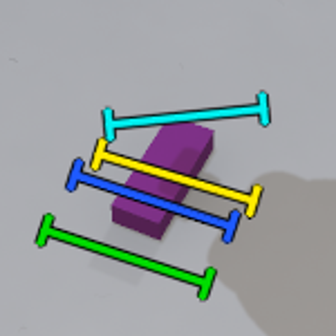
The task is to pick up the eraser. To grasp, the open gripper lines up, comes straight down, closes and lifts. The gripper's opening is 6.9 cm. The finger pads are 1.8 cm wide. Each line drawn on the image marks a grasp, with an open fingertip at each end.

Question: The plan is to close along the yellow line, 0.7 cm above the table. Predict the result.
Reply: It's held firmly, and lifts cleanly.
